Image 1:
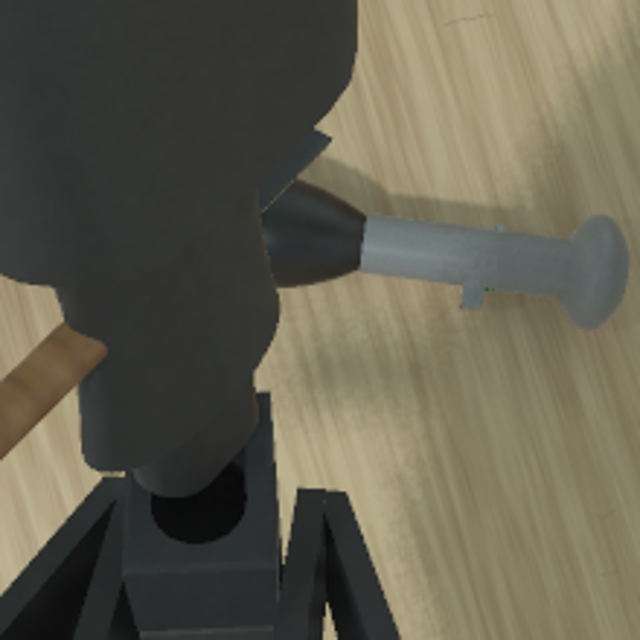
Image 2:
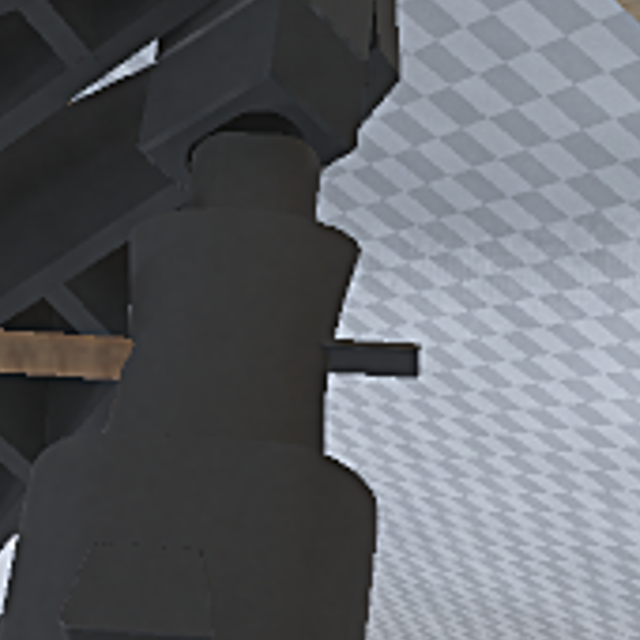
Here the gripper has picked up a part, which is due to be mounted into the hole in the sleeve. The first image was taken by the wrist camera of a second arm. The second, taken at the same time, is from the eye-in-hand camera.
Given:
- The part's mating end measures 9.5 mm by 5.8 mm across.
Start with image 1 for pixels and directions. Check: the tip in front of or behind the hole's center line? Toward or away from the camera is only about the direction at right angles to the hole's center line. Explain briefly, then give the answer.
Image 1: tip at (194, 440), hole at (198, 476)
Image 2: tip at (257, 162), hole at (245, 153)
Let g be the gap along the axis, d the offset away from image 1's camera, and s the offset to the right in image 1
s ≈ 0.1 mm
In image 1 it looks 2.3 mm out along the axis: 0.51 g + 0.86 d = 2.3
In image 2 it looks 0.4 mm out along the axis: 0.72 g - 0.58 d + 0.38 s = 0.4
Solving: g = 1.8 mm, d = 1.6 mm
=> behind

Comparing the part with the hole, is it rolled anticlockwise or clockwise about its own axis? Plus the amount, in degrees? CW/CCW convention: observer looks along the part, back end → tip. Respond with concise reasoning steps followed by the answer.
Across its tip, its midline runs from (149, 489) to (238, 393)
Matched to the hole, that would run from (194, 501) to (195, 383)
So it's rolled about 39° clockwise
=> clockwise, 39 degrees

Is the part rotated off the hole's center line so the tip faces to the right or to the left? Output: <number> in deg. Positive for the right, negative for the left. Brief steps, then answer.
Tip at (194, 440)
30 mm back along its center line: (140, 102)
If it were straight, that would be at (140, 102)
The difference has a component of 0.0 px to the right
At about 21.43 px/mm, that's 0.0 / 21.43 = 0.0 mm
Its back end leans asin(0.0 / 30) = 0° that way
=> 0
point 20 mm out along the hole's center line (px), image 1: (167, 284)
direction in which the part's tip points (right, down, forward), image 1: [0.03, 0.56, 0.83]
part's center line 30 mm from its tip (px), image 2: (203, 506)
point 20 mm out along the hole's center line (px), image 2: (210, 372)
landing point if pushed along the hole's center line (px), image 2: (260, 143)
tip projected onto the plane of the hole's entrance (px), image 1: (197, 455)

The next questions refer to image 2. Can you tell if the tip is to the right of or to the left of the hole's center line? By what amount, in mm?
right, 1.0 mm

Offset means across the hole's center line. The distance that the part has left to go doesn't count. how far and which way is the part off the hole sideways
1.0 mm right
